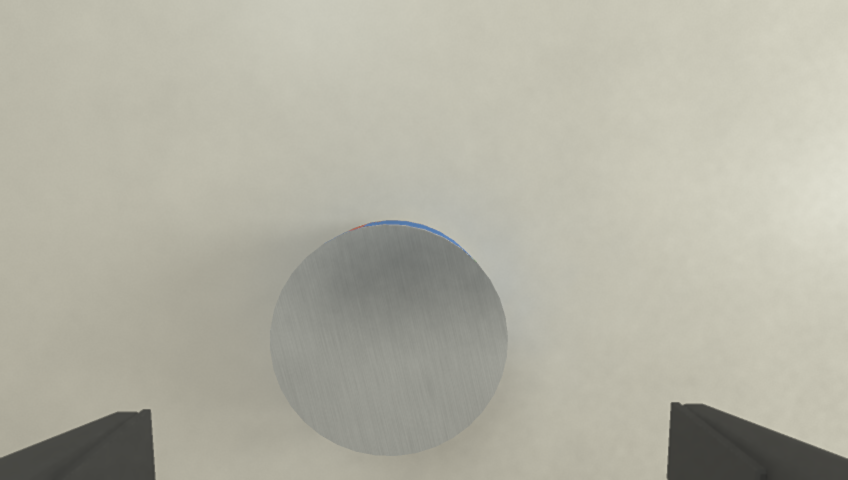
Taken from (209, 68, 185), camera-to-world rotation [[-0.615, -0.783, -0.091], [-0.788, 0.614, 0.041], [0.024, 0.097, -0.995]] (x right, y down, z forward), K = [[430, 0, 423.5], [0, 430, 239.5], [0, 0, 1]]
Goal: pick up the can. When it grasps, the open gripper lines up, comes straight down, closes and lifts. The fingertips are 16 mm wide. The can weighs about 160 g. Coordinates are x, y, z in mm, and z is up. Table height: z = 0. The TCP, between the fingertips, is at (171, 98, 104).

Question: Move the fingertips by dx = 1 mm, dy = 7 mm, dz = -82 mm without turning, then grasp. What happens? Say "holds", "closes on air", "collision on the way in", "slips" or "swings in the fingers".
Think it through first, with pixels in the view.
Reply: Open fingertips: (266, 332) and (527, 329)
Their height above the table: 22 mm
Way in: clear.
The fingers overlap it by 13 mm from their tips.
Width at the pads: 84 mm
Once gripped, the pads press on it head-on.
Weight: about 160 g
Center of mass: (392, 328), 1 mm horizontally from the middle of where it's gripped
The pads can hold that.
Answer: holds
